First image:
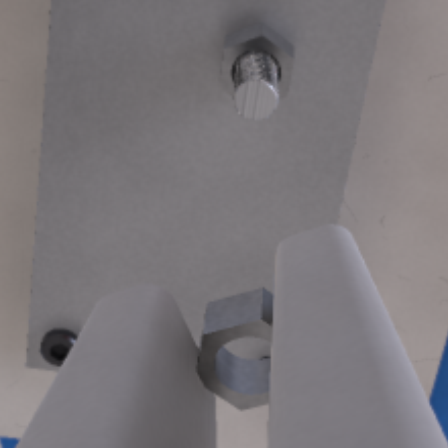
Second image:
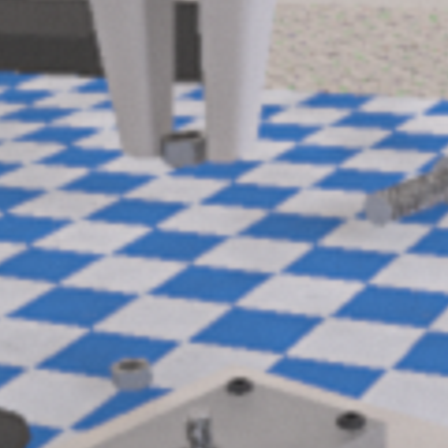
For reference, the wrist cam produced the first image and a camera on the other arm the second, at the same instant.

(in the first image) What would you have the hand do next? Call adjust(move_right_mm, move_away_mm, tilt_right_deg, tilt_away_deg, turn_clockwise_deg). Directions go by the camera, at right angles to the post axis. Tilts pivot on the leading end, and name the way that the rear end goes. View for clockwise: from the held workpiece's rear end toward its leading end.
adjust(-0.3, 1.4, 2, -3, 0)
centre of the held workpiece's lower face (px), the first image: (253, 331)
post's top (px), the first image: (255, 100)
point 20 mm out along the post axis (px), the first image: (254, 173)
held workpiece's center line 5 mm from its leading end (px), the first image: (250, 365)
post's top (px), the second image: (197, 412)
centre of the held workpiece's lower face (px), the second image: (188, 160)
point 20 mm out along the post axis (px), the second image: (192, 323)
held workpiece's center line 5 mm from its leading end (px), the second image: (185, 136)
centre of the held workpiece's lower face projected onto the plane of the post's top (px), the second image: (202, 410)
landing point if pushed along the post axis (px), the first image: (257, 90)
